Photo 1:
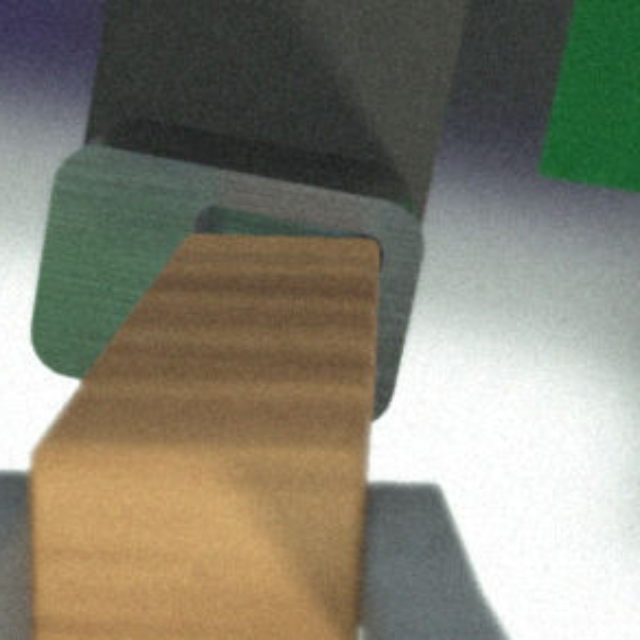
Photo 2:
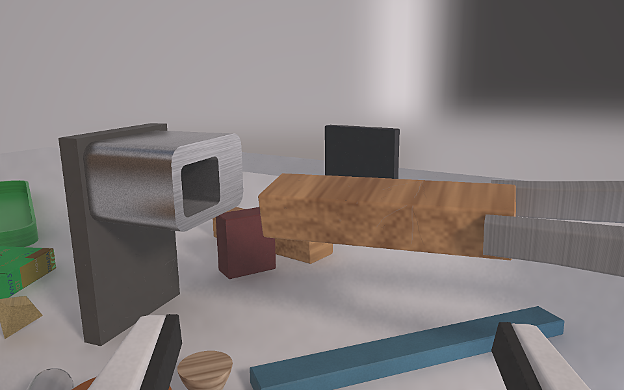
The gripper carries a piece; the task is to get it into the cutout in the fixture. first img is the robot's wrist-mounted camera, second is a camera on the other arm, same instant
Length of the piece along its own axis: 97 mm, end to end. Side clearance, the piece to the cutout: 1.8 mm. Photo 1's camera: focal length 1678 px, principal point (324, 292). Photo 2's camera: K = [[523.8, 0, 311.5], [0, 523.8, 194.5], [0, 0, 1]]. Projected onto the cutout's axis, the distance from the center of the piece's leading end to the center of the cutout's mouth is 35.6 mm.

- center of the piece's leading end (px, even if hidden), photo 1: (280, 306)
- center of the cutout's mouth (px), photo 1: (279, 292)
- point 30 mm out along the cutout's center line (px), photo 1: (271, 334)
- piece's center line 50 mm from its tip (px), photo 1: (247, 406)
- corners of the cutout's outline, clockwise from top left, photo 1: (198, 202), (387, 238), (358, 380), (172, 345)
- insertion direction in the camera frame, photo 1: [0.01, -0.20, 0.98]
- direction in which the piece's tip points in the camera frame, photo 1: [0.04, -0.20, 0.98]
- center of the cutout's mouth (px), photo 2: (201, 185)
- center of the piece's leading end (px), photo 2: (272, 204)
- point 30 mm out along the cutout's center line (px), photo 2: (261, 190)
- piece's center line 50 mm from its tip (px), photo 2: (387, 212)
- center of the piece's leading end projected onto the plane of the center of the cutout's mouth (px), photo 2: (201, 197)
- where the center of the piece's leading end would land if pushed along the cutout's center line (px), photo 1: (288, 260)
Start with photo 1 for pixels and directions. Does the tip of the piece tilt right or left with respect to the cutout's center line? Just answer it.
right
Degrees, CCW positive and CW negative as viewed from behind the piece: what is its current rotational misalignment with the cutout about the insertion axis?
10°
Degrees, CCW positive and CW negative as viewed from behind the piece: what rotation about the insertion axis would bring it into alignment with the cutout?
-10°
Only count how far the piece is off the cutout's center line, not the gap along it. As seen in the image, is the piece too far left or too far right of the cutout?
Too far right
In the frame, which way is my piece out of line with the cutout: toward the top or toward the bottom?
top
